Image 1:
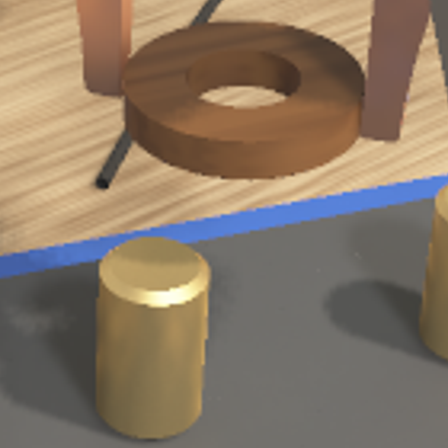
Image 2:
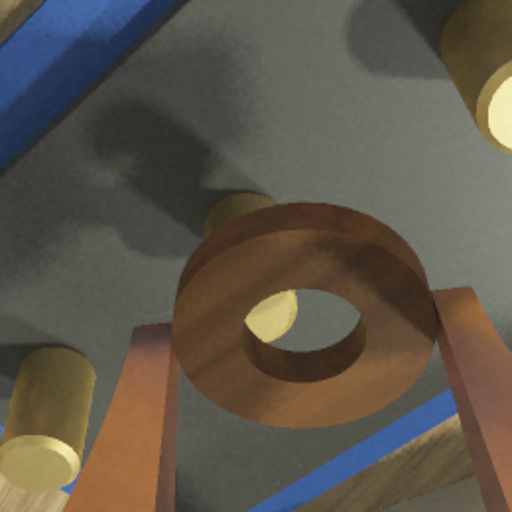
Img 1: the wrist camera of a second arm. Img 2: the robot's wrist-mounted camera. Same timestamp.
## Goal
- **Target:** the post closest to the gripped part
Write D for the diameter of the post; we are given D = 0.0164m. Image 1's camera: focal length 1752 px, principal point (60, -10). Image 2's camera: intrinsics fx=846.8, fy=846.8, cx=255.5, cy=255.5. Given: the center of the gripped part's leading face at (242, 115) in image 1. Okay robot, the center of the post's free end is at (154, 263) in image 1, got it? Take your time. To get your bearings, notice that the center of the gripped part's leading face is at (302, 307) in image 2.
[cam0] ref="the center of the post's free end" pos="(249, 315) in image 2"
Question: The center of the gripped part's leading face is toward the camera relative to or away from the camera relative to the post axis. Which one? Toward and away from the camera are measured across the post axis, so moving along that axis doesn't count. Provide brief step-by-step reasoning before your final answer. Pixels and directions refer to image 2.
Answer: Image 2: leading end at (302, 307), post at (249, 315)
Image 1: leading end at (242, 115), post at (154, 263)
Let g be the gap along the axis, d the offset away from image 2's camera, and s the offset to the right in image 2
s ≈ 8.2 mm
In image 2 it looks -0.8 mm out along the axis: 0.64 g + 0.77 d - 0.03 s = -0.8
In image 1 it looks 22.6 mm out along the axis: 0.81 g - 0.57 d - 0.16 s = 22.6
Solving: g = 18.3 mm, d = -15.9 mm
=> toward
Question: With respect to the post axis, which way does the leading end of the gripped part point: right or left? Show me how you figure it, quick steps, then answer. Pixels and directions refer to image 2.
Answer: Leading end at (302, 307)
10 mm back along its center line: (304, 355)
If it were straight, that would be at (308, 354)
The difference has a component of 3.7 px left
At about 7.56 px/mm, that's 3.7 / 7.56 = 0.5 mm
Its rear end leans asin(0.5 / 10) = 3° that way, so its leading end points right
=> right
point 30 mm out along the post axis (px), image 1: (163, 88)
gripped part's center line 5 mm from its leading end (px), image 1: (243, 86)
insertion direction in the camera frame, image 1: [-0.01, 0.89, 0.46]
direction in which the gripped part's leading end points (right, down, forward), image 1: [0.04, 0.89, 0.45]
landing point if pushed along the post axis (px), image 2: (293, 234)
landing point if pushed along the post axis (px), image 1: (235, 216)
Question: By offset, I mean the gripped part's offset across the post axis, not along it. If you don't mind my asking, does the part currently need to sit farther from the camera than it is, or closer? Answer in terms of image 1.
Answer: closer
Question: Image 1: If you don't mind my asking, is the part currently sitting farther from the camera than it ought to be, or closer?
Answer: farther
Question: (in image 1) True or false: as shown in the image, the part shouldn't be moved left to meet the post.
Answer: False
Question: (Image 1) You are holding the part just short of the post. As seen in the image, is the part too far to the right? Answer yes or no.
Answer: Yes
